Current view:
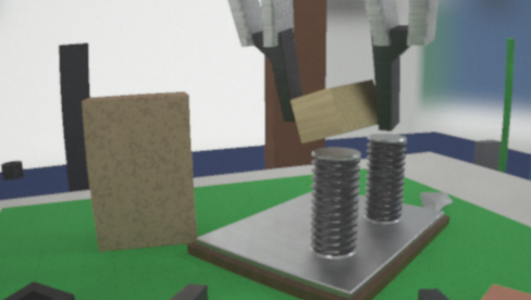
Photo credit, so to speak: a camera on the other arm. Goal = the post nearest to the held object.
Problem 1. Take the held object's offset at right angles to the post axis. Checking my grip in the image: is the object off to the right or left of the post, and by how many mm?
Right, 3.0 mm
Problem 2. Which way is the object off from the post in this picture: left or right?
right
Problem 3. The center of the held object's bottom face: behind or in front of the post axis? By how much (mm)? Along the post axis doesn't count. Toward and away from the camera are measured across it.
Unclear from this view: somewhere between 2.0 mm behind and 14.0 mm behind. A closer look or another angle would help.
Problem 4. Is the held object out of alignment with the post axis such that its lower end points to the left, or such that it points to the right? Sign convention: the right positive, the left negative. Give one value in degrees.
16
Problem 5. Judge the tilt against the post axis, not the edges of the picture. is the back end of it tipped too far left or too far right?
left
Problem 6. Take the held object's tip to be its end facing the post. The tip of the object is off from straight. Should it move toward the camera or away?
away
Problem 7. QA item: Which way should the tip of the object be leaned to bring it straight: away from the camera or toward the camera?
The tip should be leaned 8° away from the camera.
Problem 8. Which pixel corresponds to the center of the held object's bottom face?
(343, 132)
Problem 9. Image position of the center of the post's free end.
(336, 151)
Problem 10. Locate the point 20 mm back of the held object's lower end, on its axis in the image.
(332, 91)
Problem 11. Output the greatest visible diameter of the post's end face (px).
46 px
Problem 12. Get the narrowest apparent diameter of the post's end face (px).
9 px
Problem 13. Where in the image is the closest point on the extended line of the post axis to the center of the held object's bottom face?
(336, 133)
